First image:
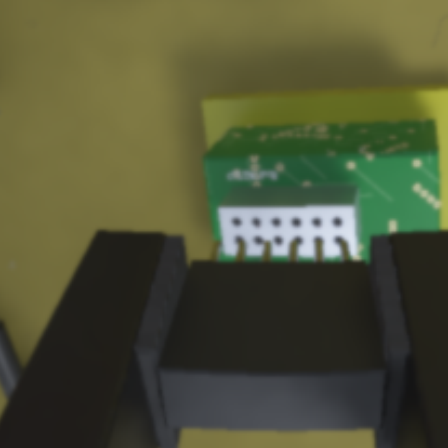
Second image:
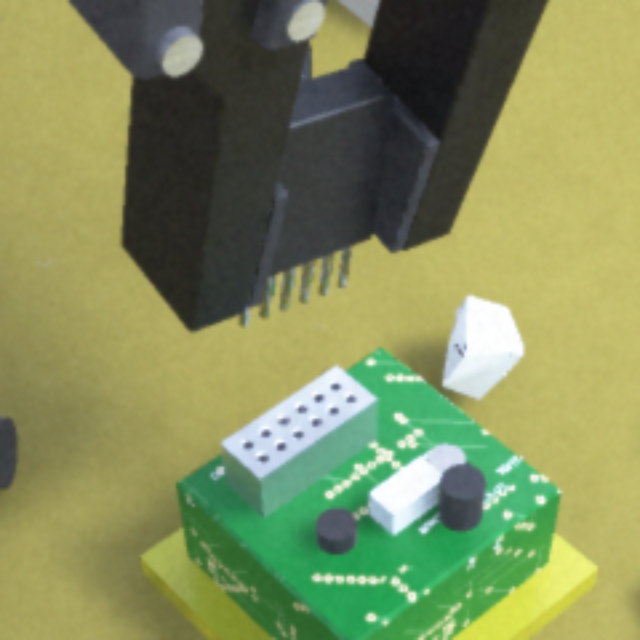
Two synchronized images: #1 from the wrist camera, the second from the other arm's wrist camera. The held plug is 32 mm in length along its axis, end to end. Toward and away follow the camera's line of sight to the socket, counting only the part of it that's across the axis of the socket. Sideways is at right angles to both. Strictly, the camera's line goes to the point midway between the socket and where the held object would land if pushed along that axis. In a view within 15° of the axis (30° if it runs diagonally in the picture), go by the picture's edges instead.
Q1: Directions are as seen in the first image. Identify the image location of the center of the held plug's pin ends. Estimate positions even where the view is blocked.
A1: [280, 255]
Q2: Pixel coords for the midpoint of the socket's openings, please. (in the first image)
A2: [287, 232]
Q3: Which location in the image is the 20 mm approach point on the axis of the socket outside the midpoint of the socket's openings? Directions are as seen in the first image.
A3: [261, 292]
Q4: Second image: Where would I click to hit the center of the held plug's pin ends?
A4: [286, 297]
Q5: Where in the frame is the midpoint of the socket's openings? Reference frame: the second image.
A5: [299, 420]
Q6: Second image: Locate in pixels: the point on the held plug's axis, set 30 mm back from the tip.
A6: [308, 109]
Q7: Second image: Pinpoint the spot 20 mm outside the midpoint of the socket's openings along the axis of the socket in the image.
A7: [294, 326]
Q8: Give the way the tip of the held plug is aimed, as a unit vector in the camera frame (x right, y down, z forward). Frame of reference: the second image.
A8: [-0.10, 0.65, 0.75]
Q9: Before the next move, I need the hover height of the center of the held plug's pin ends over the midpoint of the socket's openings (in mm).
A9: 19.3 mm
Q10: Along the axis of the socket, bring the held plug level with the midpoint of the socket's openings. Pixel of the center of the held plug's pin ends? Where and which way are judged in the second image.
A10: [291, 388]
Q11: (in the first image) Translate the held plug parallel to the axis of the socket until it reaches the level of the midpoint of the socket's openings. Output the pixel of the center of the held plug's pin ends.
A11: [303, 201]
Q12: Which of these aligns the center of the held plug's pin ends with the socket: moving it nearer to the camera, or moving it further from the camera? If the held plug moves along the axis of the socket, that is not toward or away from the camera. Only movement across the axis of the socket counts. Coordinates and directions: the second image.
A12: nearer
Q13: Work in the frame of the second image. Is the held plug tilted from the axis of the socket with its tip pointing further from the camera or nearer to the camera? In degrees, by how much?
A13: nearer, 6°
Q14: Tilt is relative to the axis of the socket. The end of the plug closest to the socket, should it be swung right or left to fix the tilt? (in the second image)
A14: It should be swung right.
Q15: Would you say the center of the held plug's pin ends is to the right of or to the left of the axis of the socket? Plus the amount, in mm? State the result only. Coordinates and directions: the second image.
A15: left, 0.9 mm
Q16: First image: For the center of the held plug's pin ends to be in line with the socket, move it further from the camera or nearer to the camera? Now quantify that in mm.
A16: further, 6.6 mm
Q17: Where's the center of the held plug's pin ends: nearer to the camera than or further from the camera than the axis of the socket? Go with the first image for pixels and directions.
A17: nearer
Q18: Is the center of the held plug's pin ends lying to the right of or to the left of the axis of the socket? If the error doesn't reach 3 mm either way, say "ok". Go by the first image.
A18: ok
